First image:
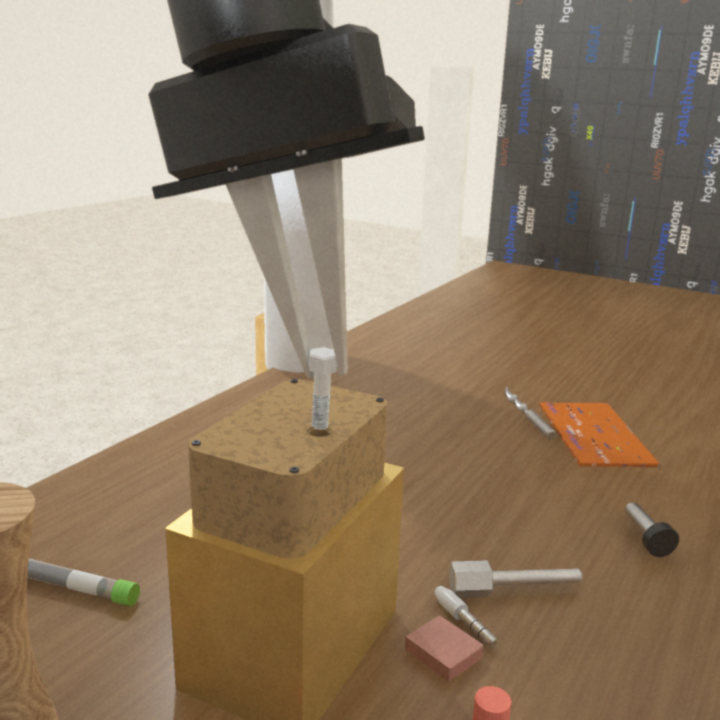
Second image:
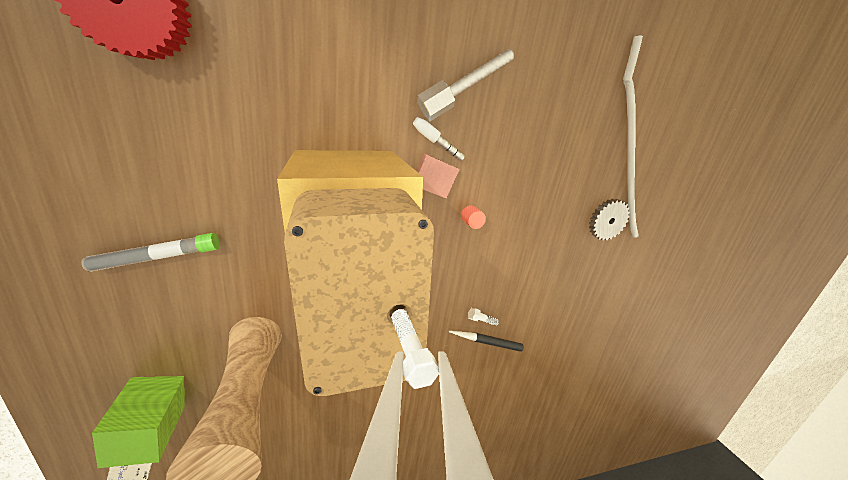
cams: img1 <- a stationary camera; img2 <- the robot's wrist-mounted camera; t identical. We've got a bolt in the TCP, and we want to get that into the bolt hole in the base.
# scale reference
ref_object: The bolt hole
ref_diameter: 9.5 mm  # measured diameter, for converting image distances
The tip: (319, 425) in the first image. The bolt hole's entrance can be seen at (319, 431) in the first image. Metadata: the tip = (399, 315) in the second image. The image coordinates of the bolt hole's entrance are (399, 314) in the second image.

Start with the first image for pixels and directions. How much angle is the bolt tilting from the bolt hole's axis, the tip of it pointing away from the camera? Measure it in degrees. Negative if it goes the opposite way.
+2

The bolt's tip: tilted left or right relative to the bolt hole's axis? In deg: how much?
Left, 2°

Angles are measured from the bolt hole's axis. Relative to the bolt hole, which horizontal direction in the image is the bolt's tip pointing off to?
Left

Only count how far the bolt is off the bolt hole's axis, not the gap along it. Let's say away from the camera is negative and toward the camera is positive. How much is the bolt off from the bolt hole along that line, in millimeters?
-1.4 mm

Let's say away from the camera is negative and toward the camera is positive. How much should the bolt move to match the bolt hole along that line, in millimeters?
+1.4 mm

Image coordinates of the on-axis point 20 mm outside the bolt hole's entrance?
(320, 392)

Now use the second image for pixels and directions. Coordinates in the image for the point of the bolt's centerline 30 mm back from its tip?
(418, 361)

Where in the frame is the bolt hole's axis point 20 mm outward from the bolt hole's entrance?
(409, 342)

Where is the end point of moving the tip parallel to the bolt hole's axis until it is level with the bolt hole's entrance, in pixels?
(398, 312)

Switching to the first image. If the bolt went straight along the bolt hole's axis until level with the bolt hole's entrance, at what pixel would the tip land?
(319, 429)

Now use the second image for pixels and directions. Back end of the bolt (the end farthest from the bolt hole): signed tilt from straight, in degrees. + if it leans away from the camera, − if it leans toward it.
2°

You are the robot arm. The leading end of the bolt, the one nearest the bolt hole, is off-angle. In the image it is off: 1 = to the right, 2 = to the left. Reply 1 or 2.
2

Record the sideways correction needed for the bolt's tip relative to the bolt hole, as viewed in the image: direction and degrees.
Right, 2°
